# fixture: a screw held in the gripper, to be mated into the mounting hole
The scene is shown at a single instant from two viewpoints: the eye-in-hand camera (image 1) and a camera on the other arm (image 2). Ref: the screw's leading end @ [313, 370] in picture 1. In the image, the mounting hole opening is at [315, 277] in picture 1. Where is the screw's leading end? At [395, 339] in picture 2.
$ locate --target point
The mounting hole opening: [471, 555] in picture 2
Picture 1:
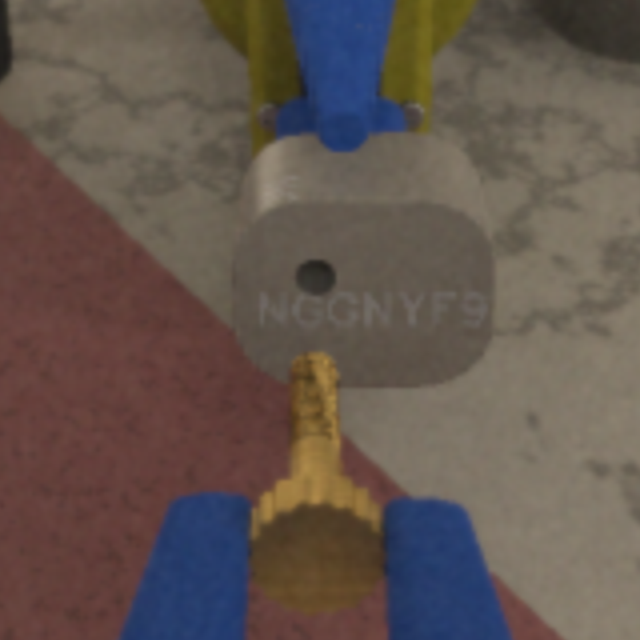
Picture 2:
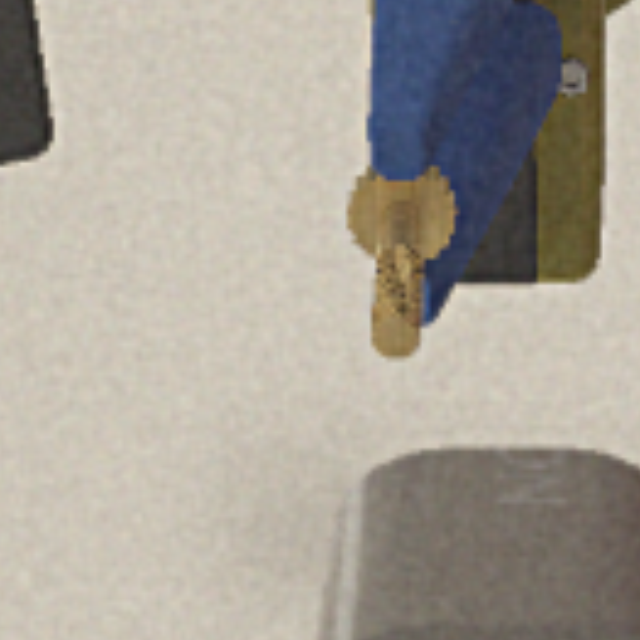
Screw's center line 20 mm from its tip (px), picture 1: [316, 524]
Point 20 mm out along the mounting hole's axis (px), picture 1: [313, 391]
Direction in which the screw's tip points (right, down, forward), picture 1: [0.02, -0.36, 0.93]
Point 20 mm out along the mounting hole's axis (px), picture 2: [476, 381]
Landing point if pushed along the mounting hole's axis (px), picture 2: [371, 557]
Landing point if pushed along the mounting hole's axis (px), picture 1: [316, 223]
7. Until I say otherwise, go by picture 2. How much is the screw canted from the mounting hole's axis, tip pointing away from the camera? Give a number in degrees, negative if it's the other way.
-1
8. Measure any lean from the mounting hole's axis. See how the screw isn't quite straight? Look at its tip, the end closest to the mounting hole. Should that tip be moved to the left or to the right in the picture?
Left
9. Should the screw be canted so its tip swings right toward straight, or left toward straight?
Left
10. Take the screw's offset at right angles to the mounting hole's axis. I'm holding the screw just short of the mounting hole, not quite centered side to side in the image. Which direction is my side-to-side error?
Leftward.
